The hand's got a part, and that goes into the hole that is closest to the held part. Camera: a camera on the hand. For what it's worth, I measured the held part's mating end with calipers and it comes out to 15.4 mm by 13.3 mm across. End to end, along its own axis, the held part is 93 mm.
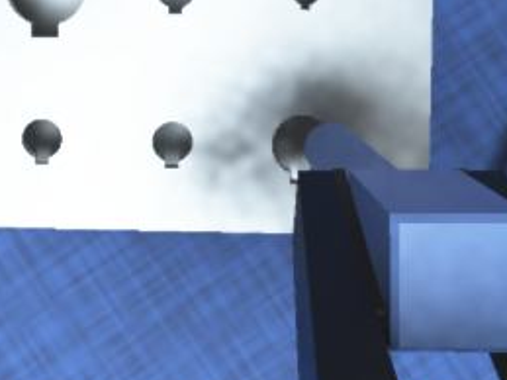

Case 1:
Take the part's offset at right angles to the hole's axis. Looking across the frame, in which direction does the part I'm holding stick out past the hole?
To the right.
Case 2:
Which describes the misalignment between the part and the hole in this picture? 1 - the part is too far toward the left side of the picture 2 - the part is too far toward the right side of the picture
2
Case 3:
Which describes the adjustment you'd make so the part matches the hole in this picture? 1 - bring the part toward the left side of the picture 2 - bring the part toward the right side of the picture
1
